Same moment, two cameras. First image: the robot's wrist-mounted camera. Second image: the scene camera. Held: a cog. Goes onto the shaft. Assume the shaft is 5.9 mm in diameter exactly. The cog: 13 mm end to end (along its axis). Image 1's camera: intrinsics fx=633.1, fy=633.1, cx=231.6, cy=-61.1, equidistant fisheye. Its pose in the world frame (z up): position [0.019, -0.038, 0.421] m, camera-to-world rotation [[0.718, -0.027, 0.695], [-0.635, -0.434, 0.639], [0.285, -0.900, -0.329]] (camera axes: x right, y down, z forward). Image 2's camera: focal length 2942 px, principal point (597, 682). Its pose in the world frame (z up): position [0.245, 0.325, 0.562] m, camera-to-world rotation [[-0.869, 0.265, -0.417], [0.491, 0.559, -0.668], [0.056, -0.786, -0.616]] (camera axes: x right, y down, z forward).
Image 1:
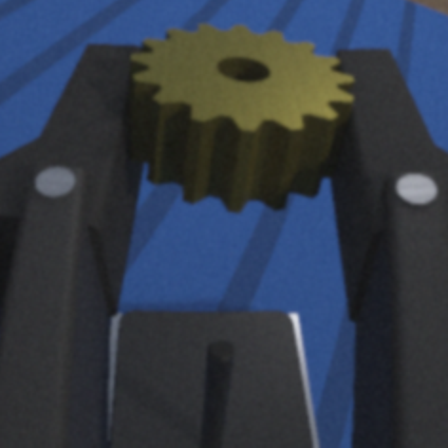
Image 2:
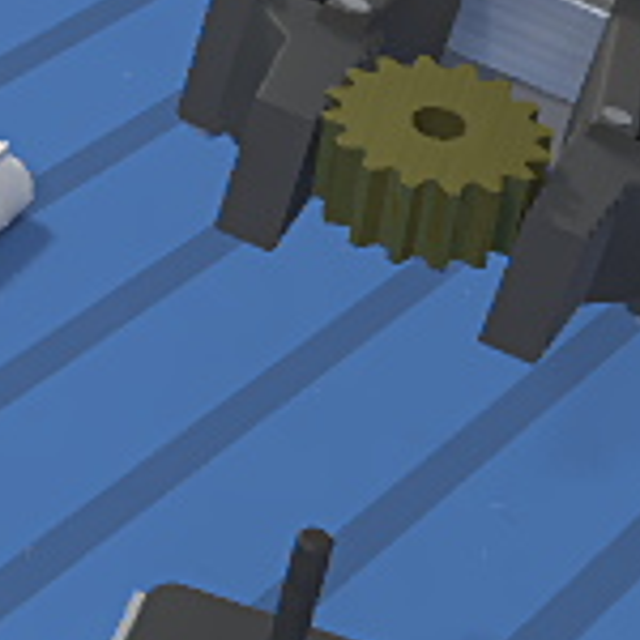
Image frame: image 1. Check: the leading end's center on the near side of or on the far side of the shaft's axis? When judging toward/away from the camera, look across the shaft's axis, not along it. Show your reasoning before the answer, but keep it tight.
Image 1: leading end at (232, 145), shaft at (220, 349)
Image 2: leading end at (423, 200), shaft at (316, 536)
Let g be the gap along the axis, d the offset away from image 1's camera, and s the offset to the right in image 1
s ≈ -1.2 mm
In image 1 it looks 30.0 mm out along the axis: 0.53 g + 0.85 d + 0.01 s = 30.0
In image 2 it looks 48.3 mm out along the axis: 0.8 g - 0.6 d + 0.11 s = 48.3
Solving: g = 59.3 mm, d = -1.7 mm
Answer: near side
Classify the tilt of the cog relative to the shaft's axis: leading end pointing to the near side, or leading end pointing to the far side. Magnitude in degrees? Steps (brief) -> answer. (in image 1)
If it were straight, the cog would be seen about 51° from end-on
It's seen about 56° from end-on
Its tail end leans 56 - 51 = 5° to the far side, so its leading end points to the near side
Answer: near side, 5°
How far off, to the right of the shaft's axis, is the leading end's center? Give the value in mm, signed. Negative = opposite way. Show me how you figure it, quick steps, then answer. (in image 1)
Leading end at (232, 145), shaft at (220, 349)
Gap along the axis ≈ 59.4 mm
Pushed straight on, it lands at (214, 355)
Its miss has a component of 5.7 px left
Scale that way ≈ 4.83 px/mm
Offset = 5.7 / 4.83 = 1.2 mm
Answer: -1.2
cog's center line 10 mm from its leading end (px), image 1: (241, 87)
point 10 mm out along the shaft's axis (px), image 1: (223, 323)
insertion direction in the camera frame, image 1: [-0.06, 0.93, 0.36]
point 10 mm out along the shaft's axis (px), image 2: (331, 484)
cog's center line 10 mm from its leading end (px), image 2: (435, 140)
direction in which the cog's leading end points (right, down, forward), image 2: [-0.20, 0.70, 0.69]
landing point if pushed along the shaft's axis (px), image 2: (327, 532)
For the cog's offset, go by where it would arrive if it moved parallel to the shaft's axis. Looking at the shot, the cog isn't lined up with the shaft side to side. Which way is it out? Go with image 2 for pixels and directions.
Right
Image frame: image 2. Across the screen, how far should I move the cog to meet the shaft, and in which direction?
1.5 mm to the left
